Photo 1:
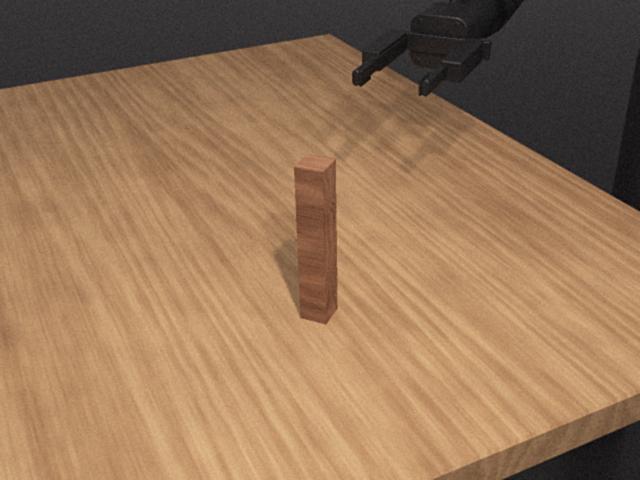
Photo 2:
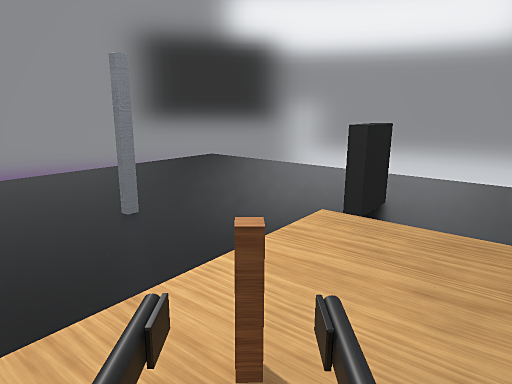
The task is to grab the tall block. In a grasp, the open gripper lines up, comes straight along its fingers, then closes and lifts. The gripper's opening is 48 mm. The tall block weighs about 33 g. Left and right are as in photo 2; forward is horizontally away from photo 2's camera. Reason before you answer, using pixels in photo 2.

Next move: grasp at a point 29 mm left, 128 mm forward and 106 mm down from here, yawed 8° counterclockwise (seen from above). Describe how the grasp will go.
Open fingertips: [178, 343] and [242, 338]
Their height above the table: 29 mm
Way in: a finger hits the tall block at [254, 344].
Answer: A finger hits the tall block on the way in.
